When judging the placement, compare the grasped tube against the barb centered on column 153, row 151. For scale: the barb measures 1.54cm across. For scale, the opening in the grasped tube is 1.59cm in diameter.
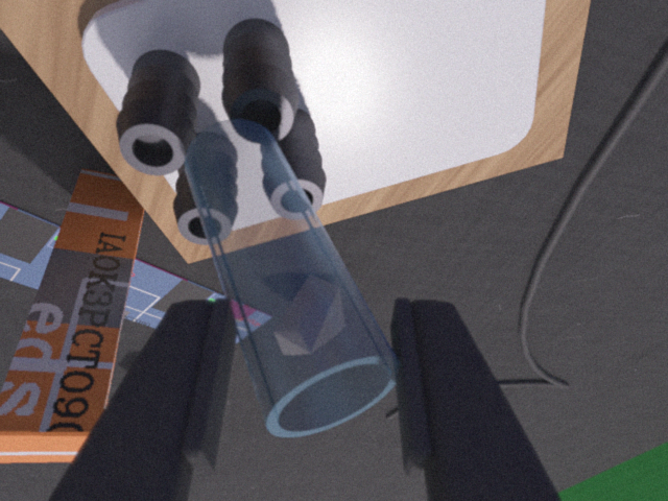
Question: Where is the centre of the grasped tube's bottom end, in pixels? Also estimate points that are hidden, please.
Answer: (232, 160)
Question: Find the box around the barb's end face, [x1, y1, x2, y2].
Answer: [119, 124, 185, 175]
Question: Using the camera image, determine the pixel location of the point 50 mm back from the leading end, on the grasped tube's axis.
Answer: (327, 378)
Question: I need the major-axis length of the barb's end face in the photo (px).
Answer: 67 px
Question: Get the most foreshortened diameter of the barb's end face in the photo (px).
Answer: 49 px
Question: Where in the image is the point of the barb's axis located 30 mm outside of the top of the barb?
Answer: (129, 267)
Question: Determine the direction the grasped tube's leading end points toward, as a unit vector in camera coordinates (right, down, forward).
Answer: [-0.39, -0.70, 0.60]
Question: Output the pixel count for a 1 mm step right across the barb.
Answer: 5.5
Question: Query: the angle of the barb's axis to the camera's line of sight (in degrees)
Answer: 37°
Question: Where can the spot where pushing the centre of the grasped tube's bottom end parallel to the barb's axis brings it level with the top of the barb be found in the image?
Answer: (232, 153)
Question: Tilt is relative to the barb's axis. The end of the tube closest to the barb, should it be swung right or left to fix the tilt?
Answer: It should be swung right.
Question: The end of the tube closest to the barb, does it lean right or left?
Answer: It leans left.
